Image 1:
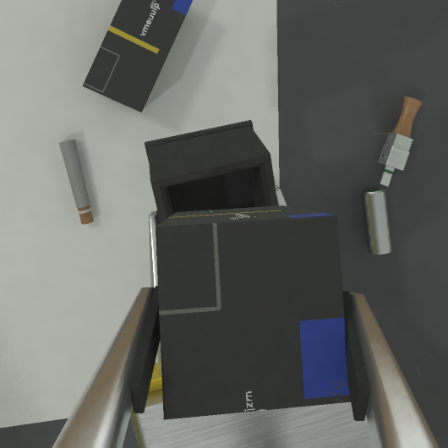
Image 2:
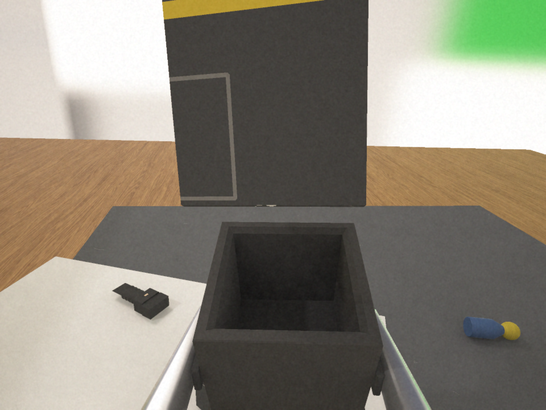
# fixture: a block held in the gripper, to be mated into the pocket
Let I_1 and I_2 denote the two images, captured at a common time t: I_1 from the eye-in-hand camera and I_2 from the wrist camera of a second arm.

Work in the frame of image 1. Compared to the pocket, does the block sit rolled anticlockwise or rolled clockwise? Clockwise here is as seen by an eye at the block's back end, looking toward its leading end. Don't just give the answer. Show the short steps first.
Across its leading end, its midline runs from (180,266) to (285,259)
Matched to the pocket, that would run from (181,274) to (283,251)
So it's rolled about 9° clockwise
Final answer: clockwise
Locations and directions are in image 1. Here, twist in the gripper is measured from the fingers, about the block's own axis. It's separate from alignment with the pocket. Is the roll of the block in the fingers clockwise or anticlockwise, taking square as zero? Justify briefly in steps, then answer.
Across its leading end, its midline runs from (180,266) to (285,259)
Square in the fingers, that would run from (180,262) to (285,263)
So it's rolled about 5° anticlockwise
Final answer: anticlockwise
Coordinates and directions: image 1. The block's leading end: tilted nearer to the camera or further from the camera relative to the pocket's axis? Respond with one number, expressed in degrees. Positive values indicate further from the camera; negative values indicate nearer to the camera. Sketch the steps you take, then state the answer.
If it were straight, the block would be seen about 33° from end-on
It's seen about 8° from end-on
Its back end leans 33 - 8 = 25° nearer to the camera, so its leading end points further from the camera
Final answer: 25
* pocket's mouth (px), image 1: (221,220)
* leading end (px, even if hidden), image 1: (233,262)
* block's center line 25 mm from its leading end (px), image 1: (236,272)
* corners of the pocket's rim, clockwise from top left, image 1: (164,188), (260,167), (273,250), (183,272)
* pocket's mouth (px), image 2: (287,271)
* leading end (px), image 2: (284,191)
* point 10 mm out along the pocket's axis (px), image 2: (287,250)
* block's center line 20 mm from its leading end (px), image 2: (282,119)
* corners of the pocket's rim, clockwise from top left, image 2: (232,229), (342,230), (361,328), (213,324)
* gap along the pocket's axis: 33.9 mm
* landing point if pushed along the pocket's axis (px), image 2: (284,273)
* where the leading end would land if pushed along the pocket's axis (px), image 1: (220,223)
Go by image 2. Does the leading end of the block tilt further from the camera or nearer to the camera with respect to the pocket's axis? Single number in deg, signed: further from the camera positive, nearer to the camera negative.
-25
